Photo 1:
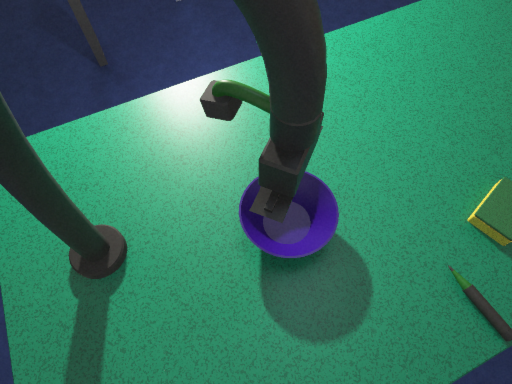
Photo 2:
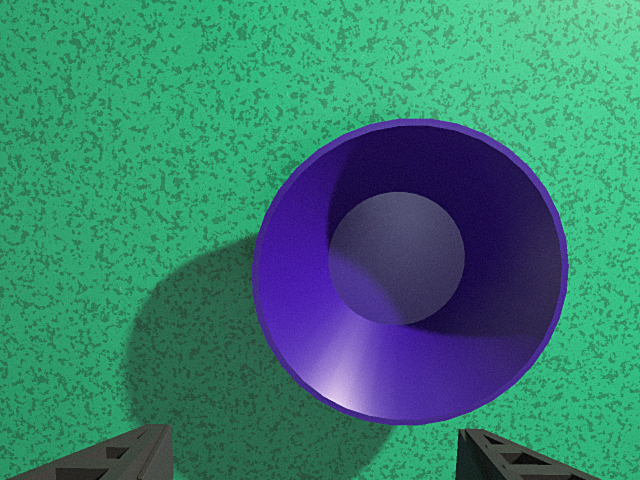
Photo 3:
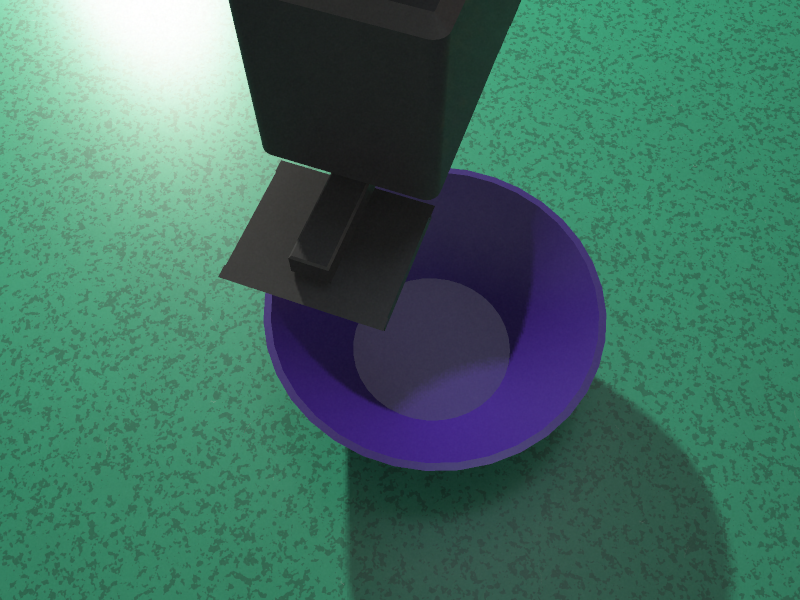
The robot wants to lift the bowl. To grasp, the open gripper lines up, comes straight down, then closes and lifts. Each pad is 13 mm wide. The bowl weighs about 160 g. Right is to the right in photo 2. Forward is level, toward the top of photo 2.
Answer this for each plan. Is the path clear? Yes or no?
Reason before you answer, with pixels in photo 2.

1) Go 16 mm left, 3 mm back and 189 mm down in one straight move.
Path of the gripper's tip: (314, 452) to (291, 271)
Height above the table: 200 mm to 11 mm
Nothing is in the way.
Answer: Yes
